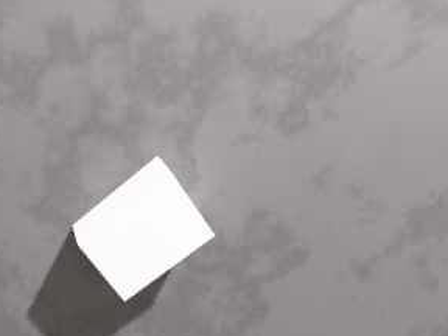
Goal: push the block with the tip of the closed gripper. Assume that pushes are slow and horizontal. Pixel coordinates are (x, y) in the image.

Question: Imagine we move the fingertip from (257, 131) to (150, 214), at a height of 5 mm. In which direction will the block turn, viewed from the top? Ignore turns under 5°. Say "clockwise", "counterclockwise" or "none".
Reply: none
